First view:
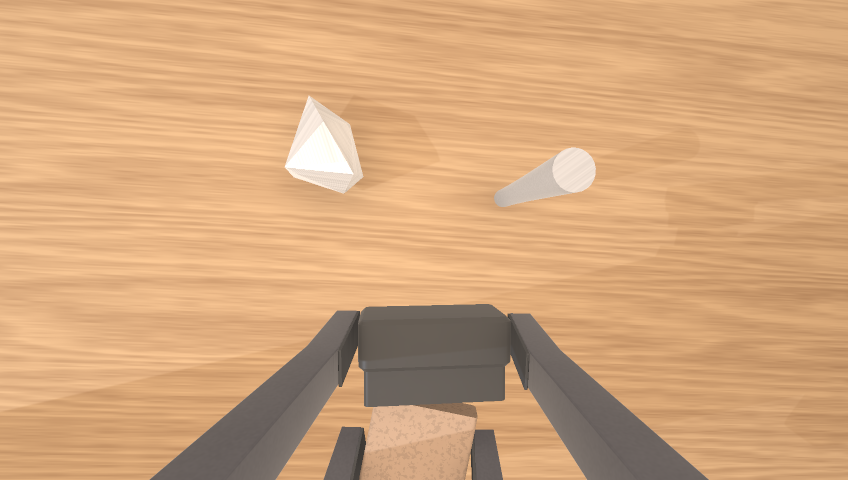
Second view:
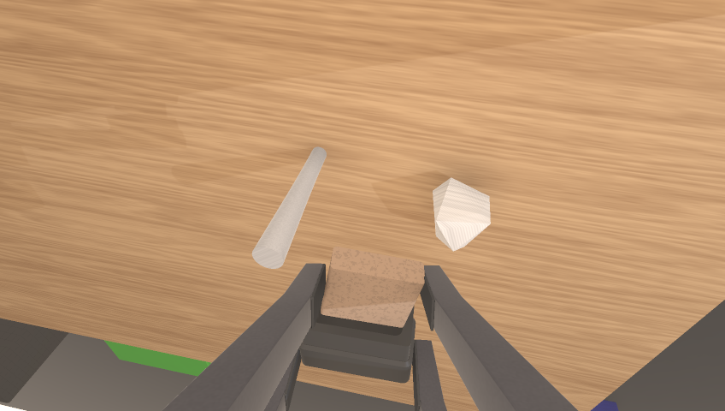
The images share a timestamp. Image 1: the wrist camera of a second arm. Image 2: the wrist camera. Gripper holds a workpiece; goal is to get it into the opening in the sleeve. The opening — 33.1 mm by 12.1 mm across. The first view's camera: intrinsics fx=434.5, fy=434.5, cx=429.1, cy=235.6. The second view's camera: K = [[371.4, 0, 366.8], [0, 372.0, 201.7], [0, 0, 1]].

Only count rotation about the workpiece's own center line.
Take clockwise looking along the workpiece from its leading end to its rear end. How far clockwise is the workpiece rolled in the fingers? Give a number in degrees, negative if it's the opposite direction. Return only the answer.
-2.0
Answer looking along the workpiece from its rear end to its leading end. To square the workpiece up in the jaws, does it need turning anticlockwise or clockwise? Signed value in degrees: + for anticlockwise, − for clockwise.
2.0
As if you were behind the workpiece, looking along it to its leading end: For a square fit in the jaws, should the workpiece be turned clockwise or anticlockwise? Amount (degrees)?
Anticlockwise, 2.0°
